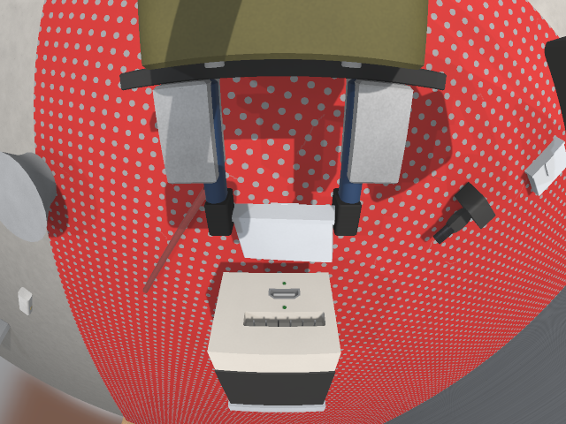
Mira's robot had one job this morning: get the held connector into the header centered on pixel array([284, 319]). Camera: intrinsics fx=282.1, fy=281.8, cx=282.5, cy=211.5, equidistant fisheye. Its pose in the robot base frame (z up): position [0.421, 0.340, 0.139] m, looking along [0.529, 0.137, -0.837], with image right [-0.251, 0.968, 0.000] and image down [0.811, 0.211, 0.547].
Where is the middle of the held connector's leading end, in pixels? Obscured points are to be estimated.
(288, 253)
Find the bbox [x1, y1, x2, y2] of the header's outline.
[243, 311, 325, 325]
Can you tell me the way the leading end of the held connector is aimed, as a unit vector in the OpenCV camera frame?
[0.11, 0.77, 0.62]
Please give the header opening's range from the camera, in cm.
13.9 cm
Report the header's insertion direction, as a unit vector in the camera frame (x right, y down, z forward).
[0.00, 0.84, 0.55]
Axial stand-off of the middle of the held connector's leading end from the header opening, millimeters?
31 mm
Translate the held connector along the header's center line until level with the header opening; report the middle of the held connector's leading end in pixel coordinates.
(287, 298)
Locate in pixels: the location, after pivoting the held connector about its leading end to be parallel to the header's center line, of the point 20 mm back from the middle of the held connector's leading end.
(288, 216)
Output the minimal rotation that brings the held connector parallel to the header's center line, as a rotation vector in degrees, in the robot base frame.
[1, -6, -6]
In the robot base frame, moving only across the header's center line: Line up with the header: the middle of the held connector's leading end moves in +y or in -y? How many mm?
-y, 2 mm
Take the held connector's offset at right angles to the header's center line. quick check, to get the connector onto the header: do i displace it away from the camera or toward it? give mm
toward the camera, 14 mm
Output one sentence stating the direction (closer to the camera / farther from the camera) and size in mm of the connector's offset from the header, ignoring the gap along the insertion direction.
The connector is 14 mm farther from the camera.
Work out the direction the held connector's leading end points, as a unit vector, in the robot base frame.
[0.93, 0.36, -0.10]
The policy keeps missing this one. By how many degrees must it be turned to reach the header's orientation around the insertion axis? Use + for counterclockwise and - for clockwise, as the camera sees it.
10°
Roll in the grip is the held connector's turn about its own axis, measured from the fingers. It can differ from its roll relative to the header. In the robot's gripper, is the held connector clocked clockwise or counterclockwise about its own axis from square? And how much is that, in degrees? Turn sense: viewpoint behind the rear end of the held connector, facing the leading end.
clockwise, 10°
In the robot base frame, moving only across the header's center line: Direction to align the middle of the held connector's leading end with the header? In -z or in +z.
+z
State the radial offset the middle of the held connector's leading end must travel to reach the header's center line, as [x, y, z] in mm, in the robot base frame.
[0.4, -1.6, 13.5]
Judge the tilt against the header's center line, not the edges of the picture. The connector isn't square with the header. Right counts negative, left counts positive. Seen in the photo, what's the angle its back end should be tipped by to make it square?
-6°
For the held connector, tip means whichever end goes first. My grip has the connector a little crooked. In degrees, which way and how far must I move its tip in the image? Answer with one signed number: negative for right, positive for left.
6°
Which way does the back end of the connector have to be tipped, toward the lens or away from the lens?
Away from the lens
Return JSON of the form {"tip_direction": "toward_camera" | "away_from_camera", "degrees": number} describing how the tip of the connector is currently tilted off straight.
{"tip_direction": "away_from_camera", "degrees": 6}
